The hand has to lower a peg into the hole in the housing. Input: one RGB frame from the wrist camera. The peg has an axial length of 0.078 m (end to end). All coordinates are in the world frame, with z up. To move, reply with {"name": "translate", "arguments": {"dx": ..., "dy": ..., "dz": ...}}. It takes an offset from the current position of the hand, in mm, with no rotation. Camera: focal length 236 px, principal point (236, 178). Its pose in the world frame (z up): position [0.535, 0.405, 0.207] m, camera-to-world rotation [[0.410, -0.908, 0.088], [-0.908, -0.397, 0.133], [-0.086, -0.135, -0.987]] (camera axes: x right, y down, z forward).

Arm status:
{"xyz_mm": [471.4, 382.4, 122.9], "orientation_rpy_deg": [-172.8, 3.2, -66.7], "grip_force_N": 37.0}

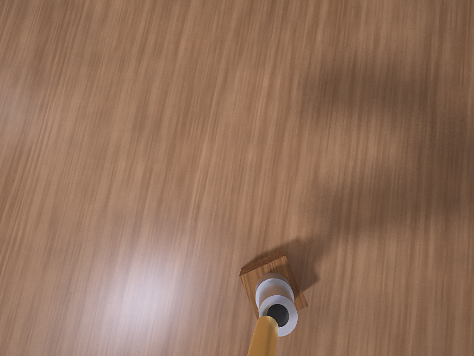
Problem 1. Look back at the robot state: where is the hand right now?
[471.4, 382.4, 122.9]
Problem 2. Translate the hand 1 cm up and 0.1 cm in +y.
{"name": "translate", "arguments": {"dx": 0.0, "dy": 1.0, "dz": 10.0}}
